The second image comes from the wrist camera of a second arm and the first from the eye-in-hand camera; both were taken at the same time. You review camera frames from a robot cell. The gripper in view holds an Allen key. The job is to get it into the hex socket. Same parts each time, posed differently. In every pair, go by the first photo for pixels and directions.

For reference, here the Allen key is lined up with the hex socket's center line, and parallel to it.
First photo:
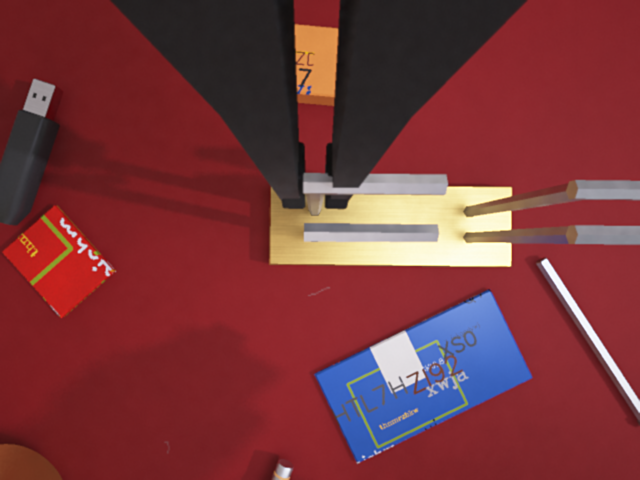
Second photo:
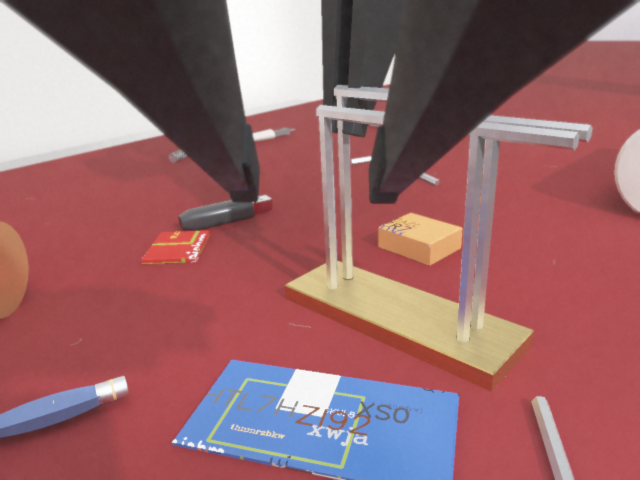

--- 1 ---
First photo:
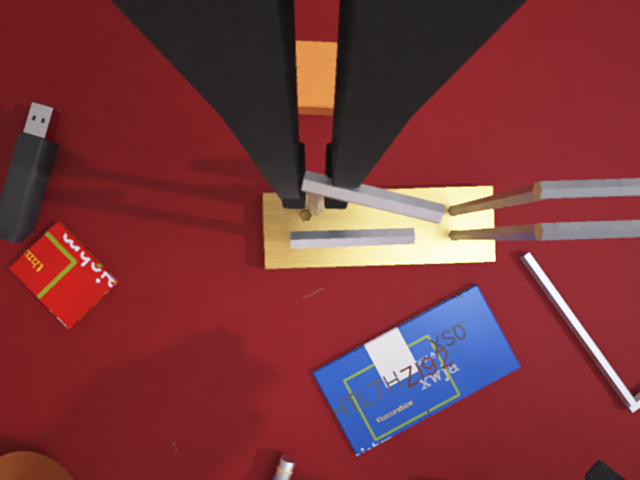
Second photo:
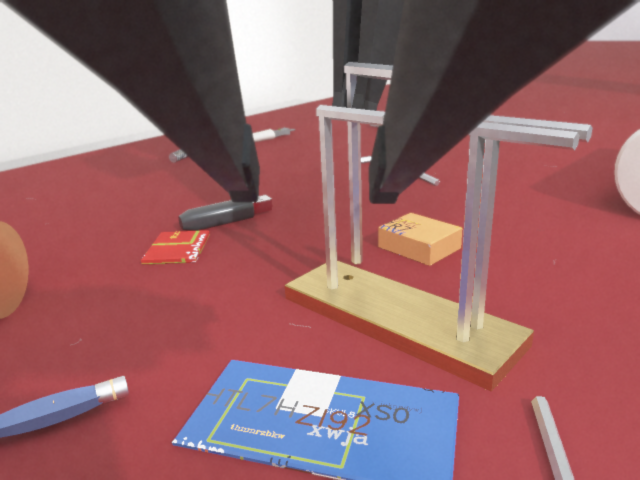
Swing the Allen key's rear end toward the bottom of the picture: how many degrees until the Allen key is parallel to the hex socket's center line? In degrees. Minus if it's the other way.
0
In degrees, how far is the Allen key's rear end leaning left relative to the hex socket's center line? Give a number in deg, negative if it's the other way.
0
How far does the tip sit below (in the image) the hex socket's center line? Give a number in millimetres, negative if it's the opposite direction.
-1
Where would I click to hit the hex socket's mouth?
(305, 215)

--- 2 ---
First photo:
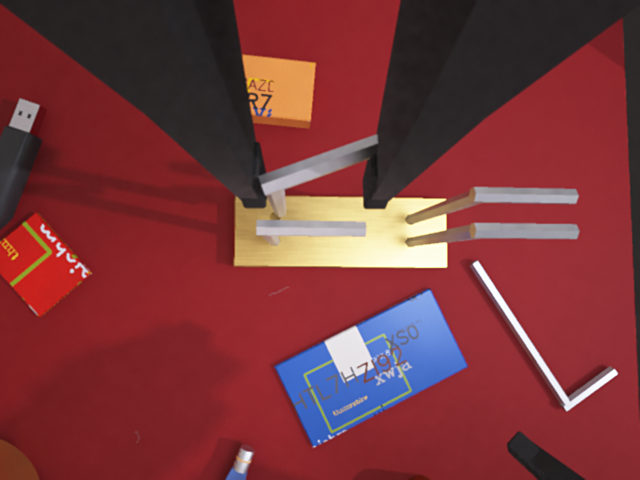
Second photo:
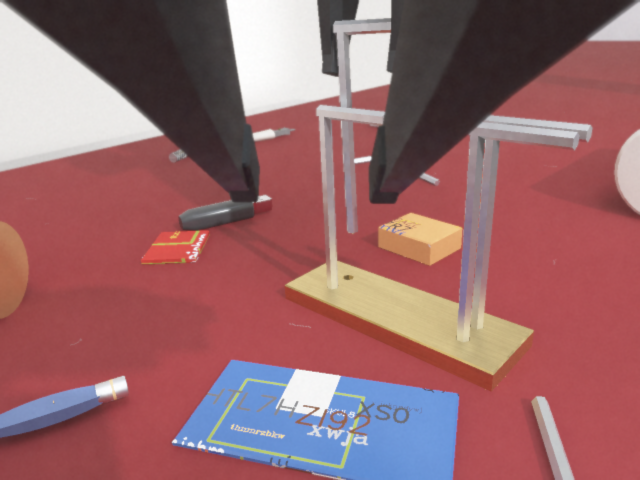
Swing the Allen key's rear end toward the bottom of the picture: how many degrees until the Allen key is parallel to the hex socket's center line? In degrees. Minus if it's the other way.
-2
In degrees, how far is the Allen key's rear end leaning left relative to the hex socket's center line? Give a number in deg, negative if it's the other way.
0
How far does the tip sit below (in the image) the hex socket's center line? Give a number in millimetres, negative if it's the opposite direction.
0
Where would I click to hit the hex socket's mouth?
(274, 217)
